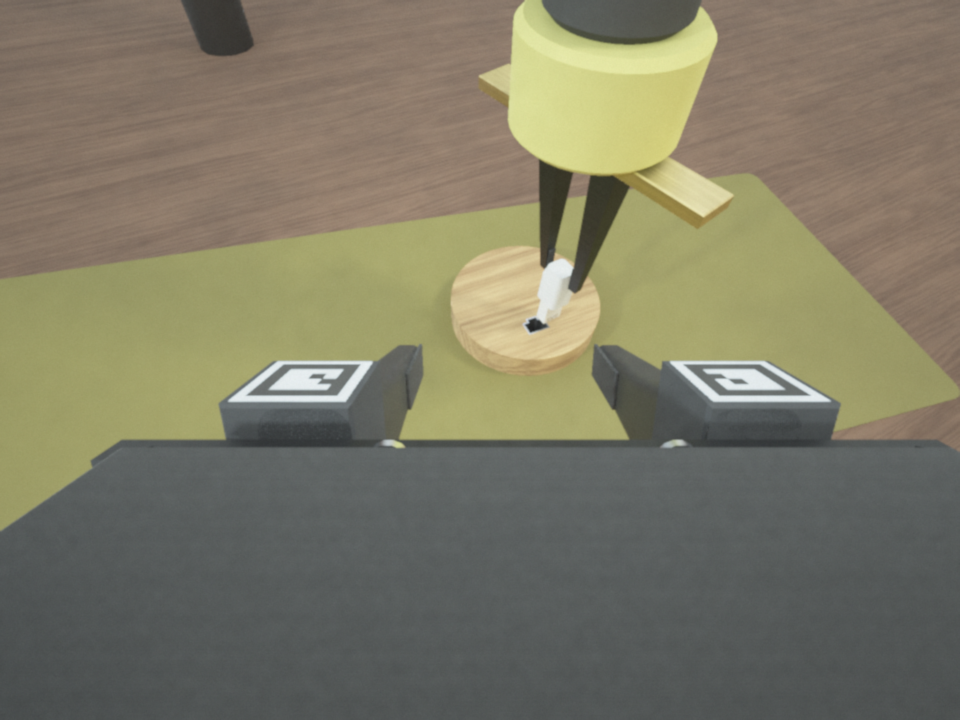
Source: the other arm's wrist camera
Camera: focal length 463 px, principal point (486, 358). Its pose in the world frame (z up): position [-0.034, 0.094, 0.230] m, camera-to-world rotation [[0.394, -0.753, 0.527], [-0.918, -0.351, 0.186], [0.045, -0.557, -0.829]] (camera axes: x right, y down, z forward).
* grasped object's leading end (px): (548, 316)
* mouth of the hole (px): (536, 325)
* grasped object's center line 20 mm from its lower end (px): (554, 292)
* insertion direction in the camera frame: [-0.05, 0.56, 0.83]
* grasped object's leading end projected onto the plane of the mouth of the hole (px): (546, 321)
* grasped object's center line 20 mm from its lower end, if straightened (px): (553, 293)

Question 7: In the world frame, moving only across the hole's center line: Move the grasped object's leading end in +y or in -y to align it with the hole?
+y

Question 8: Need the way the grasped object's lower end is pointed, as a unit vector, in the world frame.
[-0.03, 0.02, -1.00]

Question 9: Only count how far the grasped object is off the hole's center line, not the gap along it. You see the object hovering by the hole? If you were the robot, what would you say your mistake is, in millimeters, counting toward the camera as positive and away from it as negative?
-5 mm

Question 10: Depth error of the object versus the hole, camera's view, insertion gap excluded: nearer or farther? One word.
farther

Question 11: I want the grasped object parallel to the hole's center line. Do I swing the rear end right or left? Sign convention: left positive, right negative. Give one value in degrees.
+2

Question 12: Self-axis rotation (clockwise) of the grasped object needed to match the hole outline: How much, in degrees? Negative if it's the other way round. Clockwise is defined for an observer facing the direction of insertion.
+7

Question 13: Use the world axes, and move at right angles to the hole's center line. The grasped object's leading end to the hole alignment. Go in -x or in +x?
-x

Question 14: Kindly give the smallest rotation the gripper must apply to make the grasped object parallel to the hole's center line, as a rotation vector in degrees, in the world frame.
[-1, -1, 0]

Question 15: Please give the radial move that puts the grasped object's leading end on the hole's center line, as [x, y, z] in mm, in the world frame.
[-5.7, 4.6, 0.0]
